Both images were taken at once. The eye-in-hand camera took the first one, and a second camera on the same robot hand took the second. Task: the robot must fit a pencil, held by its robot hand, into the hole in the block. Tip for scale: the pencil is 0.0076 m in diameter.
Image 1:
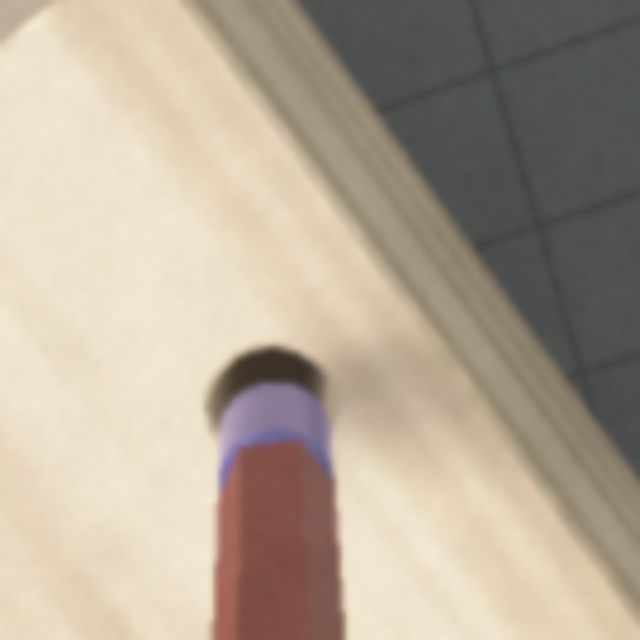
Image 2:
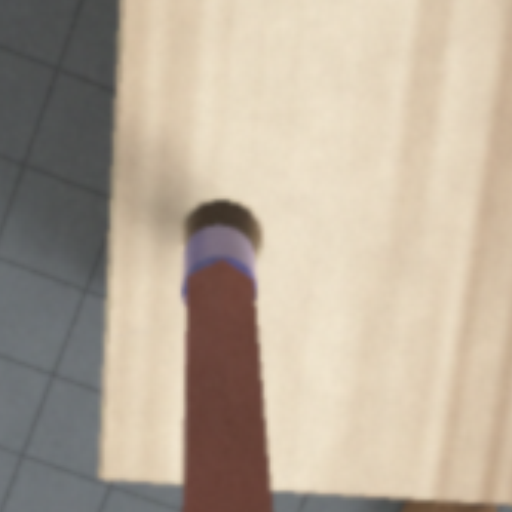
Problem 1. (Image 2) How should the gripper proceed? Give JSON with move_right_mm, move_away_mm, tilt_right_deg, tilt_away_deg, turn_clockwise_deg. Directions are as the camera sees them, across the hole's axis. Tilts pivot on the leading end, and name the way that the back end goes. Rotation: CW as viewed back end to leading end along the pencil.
{"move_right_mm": 0.3, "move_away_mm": -0.1, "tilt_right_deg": 0, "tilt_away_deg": 0, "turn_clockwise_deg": 0}
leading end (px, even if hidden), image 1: (275, 432)
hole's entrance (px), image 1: (271, 407)
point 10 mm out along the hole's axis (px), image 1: (273, 457)
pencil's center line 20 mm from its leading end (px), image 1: (277, 546)
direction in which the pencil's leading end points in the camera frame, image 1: [0.02, -0.48, 0.87]
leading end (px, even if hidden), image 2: (218, 257)
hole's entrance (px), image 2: (221, 238)
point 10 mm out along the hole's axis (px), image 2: (221, 271)
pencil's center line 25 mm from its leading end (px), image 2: (221, 352)
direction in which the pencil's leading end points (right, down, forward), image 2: [0.00, -0.48, 0.88]
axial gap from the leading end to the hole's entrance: 5.9 mm
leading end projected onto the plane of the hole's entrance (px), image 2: (218, 238)
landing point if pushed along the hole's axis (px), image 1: (274, 404)
